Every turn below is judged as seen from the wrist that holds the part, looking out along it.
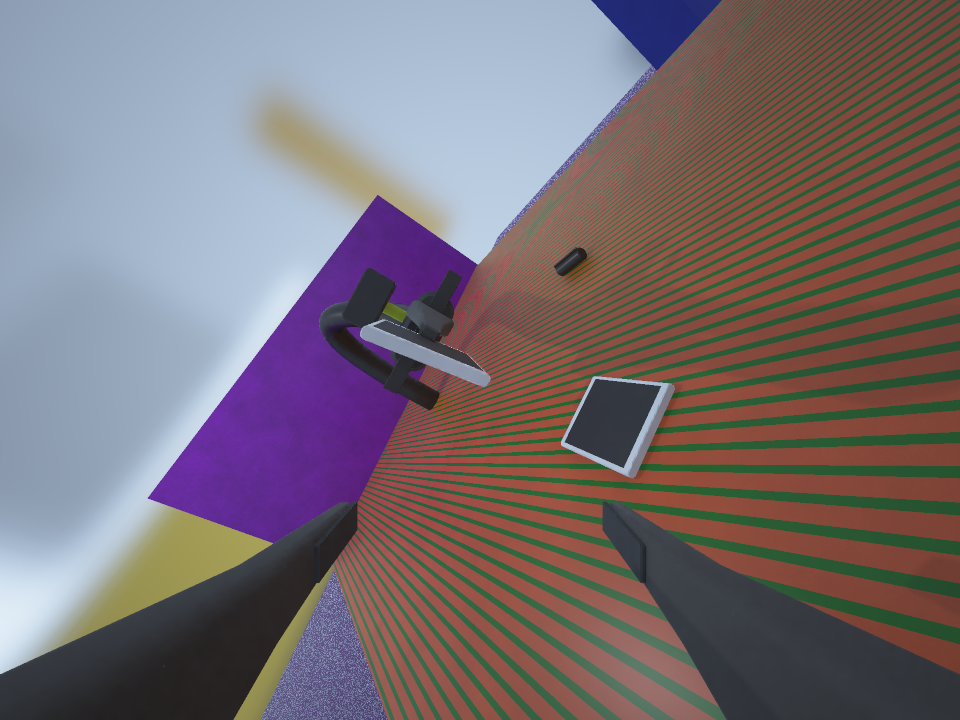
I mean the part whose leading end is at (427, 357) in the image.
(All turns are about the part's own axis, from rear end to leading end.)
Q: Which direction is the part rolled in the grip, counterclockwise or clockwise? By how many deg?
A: Clockwise, 6°
